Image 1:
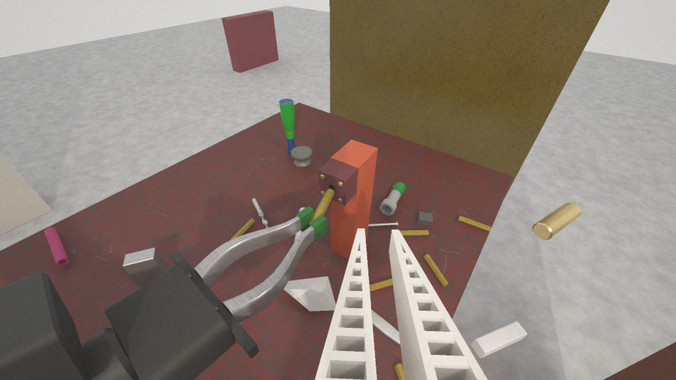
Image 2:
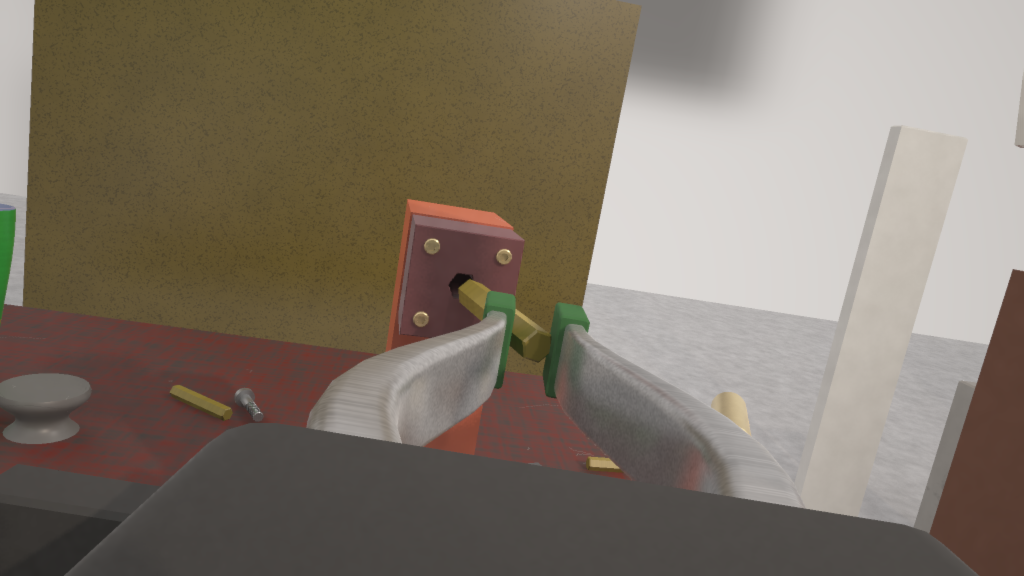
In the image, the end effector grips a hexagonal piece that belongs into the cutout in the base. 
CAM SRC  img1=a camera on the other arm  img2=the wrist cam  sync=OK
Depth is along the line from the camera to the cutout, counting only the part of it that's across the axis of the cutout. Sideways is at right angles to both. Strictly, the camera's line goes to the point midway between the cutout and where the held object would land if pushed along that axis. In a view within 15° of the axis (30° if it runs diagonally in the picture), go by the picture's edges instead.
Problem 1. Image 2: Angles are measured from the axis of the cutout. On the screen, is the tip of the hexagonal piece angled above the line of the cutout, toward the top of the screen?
Yes

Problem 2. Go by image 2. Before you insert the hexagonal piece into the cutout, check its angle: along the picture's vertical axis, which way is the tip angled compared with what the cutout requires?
Up

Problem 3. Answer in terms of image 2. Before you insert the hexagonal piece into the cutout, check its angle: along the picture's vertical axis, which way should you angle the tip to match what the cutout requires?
Down

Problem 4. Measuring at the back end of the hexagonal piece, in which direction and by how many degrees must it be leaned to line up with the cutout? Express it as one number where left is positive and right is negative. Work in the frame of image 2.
+12.9°

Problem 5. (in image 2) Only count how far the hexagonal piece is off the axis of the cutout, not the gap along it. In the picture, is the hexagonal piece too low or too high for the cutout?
It's too low in the picture.

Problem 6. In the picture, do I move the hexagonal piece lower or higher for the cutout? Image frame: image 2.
Move it higher in the picture.

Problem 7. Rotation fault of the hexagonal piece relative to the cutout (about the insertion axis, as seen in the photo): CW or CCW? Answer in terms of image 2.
CW

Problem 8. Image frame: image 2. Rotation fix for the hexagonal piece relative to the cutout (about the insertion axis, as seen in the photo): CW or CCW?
CCW

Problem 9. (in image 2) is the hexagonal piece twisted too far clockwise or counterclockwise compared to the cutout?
clockwise

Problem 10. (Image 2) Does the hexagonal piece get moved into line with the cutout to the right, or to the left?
left
